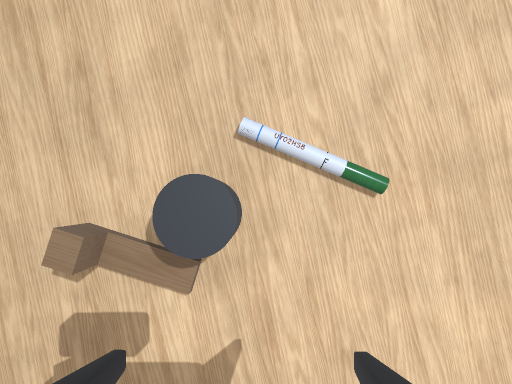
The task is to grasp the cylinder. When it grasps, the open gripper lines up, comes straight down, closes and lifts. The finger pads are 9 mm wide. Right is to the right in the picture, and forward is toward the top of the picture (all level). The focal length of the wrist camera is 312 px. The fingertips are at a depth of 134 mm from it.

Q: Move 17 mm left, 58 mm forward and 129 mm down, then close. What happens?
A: A finger hits the cylinder on the way in.

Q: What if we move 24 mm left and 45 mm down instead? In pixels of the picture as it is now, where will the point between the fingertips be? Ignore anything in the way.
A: (203, 319)

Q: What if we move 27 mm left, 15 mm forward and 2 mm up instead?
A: (176, 326)

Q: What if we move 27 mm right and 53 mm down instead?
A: (290, 314)

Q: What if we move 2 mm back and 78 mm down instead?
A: (247, 303)
